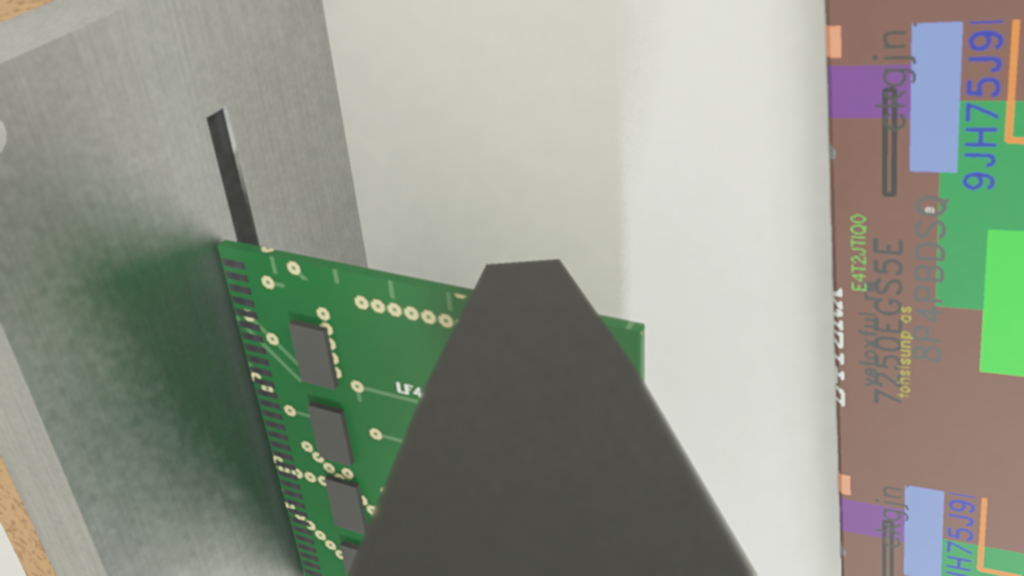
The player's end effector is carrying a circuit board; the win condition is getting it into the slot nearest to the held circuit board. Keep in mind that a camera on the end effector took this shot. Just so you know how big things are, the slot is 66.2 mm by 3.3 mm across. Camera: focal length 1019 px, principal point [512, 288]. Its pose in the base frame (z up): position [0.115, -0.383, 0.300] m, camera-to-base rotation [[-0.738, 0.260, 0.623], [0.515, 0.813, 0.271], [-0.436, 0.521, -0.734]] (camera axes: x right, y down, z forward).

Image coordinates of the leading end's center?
[268, 427]
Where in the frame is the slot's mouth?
[268, 325]
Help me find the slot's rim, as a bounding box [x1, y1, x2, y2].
[208, 108, 314, 497]
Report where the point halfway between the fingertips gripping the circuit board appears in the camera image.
[539, 490]
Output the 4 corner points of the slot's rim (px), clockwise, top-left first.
[208, 118], [225, 108], [314, 484], [303, 497]
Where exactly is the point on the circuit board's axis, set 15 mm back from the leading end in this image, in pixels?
[354, 451]
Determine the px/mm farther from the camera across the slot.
4.2
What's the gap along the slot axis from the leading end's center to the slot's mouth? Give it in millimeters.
0 mm
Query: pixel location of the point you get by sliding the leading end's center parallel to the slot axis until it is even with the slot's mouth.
[267, 427]
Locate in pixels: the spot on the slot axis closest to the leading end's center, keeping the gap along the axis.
[269, 325]
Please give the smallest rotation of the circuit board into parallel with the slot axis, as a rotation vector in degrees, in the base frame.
[1, 1, 0]
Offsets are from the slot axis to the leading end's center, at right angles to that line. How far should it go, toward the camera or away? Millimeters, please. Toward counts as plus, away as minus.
+7 mm
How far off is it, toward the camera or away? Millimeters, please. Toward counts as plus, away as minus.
-7 mm
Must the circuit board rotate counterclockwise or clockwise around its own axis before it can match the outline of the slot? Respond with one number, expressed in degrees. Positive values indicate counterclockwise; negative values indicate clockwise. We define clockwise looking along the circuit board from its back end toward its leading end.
0
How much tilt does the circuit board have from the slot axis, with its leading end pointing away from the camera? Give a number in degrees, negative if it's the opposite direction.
-1
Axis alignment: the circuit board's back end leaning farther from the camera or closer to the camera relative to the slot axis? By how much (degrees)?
Farther, 1°
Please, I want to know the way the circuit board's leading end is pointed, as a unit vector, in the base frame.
[0.86, -0.51, 0.02]
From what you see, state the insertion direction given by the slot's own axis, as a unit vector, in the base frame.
[0.86, -0.51, 0.00]
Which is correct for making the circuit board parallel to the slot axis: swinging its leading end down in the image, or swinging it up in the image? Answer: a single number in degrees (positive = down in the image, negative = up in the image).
-1
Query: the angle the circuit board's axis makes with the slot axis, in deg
1°
